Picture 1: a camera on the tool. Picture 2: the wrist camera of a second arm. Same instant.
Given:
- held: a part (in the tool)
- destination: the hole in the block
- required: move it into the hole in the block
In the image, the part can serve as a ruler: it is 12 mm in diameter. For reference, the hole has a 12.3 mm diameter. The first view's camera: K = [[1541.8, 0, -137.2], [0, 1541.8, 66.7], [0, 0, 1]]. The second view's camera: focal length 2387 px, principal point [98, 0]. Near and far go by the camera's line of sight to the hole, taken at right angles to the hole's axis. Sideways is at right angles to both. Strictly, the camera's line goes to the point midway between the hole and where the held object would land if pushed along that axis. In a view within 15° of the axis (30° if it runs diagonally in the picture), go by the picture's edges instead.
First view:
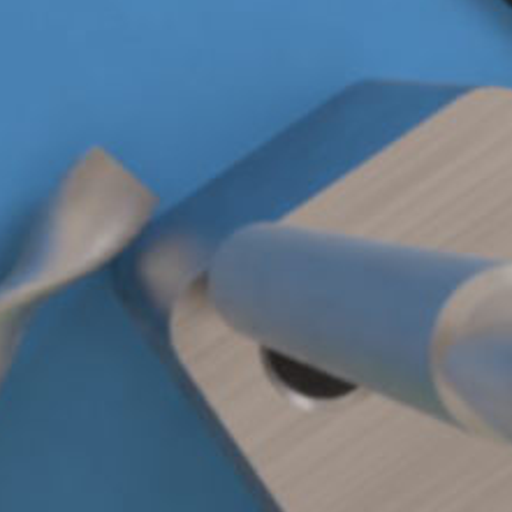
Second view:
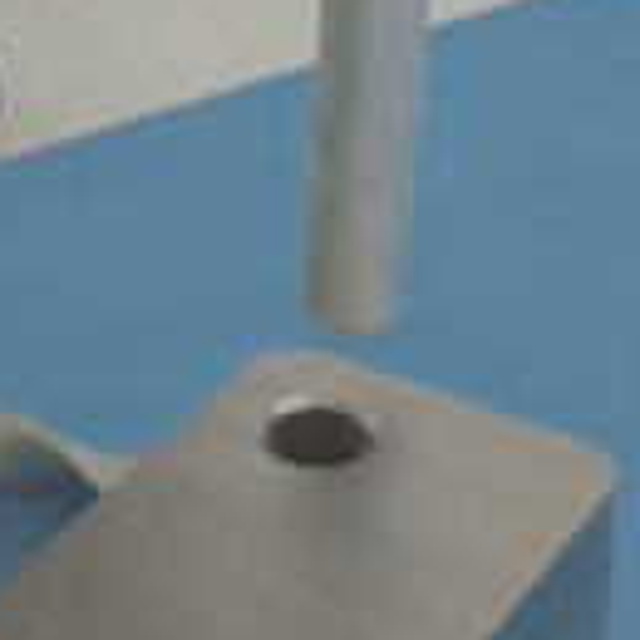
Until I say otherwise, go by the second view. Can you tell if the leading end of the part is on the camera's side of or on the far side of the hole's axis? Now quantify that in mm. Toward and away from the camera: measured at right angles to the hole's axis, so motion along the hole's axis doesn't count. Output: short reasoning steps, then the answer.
The second view: leading end at [348, 311], hole at [316, 430]
The first view: leading end at [263, 280], hole at [326, 345]
Let g be the gap along the axis, d the offset away from the second view's camera, and s the offset to the right in the second view
s ≈ 3.8 mm
In the second view it looks 13.7 mm out along the axis: 0.81 g + 0.59 d = 13.7
In the first view it looks -8.4 mm out along the axis: 0.35 g - 0.93 d - 0.14 s = -8.4
Solving: g = 8.4 mm, d = 11.6 mm
So: far side, 11.6 mm
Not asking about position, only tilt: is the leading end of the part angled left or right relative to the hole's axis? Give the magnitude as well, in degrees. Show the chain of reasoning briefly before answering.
Leading end at [348, 311]
30 mm back along its center line: [367, 86]
If it were straight, that would be at [346, 84]
The difference has a component of 21.1 px right
At about 9.0 px/mm, that's 21.1 / 9.0 = 2.3 mm
Its back end leans asin(2.3 / 30) = 4° that way, so its leading end points left
So: left, 4°
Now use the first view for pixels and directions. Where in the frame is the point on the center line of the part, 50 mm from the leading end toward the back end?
[490, 347]
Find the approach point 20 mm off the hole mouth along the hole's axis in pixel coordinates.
[394, 388]
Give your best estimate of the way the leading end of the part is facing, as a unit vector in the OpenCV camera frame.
[-0.05, 0.05, 1.00]
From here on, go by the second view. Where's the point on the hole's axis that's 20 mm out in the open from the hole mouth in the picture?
[314, 281]
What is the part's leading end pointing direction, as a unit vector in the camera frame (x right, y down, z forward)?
[-0.03, 0.90, 0.44]
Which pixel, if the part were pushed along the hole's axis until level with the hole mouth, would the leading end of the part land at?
[348, 372]
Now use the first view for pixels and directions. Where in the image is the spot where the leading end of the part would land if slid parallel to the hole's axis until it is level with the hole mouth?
[241, 268]
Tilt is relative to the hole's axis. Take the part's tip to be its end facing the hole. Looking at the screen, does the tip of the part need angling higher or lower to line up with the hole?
Higher
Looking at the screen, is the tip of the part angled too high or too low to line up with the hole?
Too low
